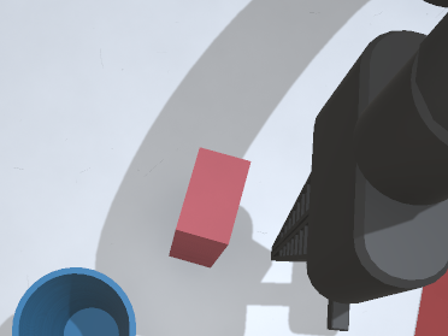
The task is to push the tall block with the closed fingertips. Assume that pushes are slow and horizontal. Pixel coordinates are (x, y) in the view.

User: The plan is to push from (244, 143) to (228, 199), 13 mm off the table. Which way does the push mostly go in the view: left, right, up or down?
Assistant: down

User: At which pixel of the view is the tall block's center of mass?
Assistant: (205, 213)

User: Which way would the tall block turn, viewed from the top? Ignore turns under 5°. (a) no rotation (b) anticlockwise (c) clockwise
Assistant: c
